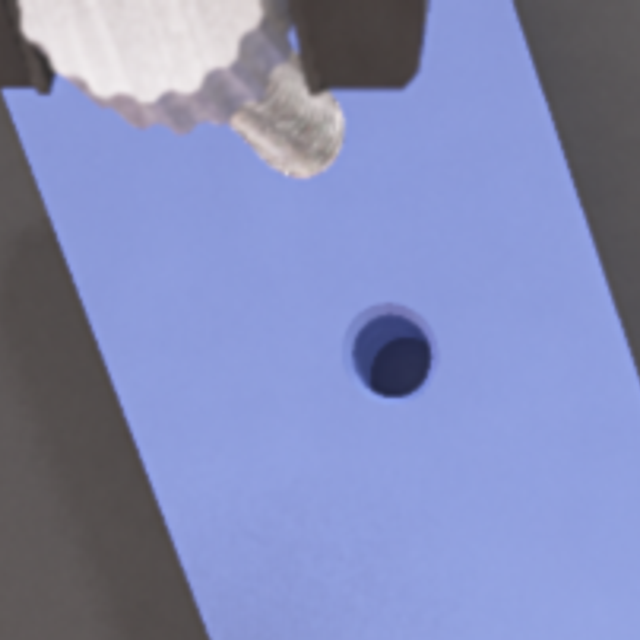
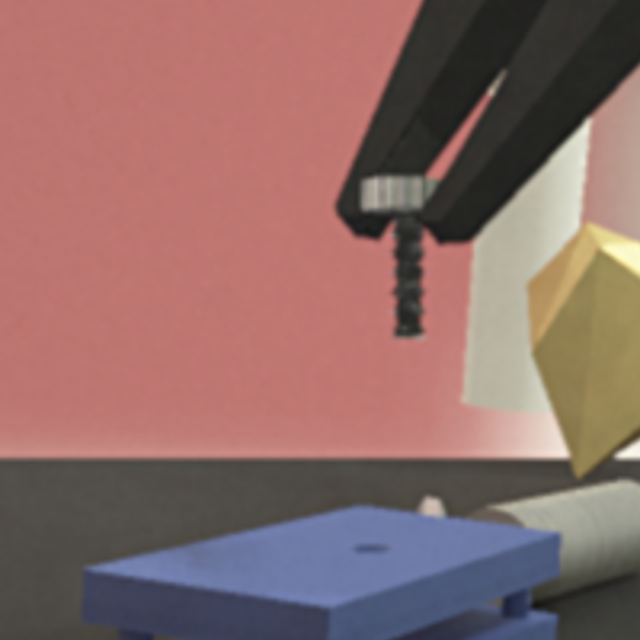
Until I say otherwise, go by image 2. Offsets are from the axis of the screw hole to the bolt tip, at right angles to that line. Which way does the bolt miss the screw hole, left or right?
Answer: right

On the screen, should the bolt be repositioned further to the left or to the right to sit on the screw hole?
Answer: It should be repositioned further to the left.

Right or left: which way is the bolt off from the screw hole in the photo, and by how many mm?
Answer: Right, 4.8 mm

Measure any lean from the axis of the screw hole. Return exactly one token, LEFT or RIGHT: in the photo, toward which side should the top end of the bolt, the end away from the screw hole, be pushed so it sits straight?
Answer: RIGHT

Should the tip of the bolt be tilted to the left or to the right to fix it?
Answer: The tip should be tilted to the left.

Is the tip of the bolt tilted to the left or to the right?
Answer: The tip is tilted to the right.

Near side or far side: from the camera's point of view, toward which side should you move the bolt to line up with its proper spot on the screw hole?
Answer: Near side

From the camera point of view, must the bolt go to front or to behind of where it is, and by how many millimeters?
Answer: To front, 2.8 mm

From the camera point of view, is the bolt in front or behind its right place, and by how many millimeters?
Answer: Behind, 2.8 mm

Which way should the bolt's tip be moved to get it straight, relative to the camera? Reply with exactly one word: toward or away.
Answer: away
